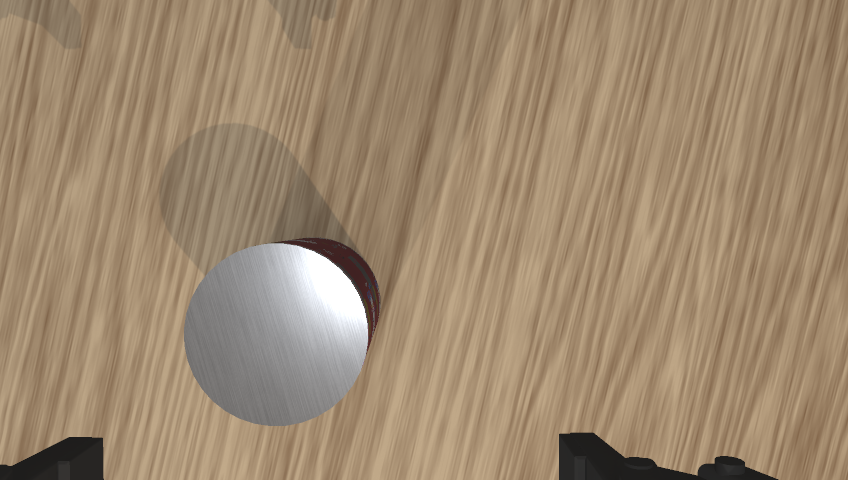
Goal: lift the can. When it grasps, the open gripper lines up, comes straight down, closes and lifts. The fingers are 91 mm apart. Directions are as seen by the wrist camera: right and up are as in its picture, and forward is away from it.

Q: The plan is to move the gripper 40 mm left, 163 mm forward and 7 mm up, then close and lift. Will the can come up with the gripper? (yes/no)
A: yes

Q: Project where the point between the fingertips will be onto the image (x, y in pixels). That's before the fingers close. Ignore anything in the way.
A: [290, 329]

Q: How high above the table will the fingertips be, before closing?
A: 84 mm

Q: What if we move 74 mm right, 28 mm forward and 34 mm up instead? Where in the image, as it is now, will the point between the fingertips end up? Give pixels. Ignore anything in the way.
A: [654, 289]

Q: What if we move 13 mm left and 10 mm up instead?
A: [269, 420]
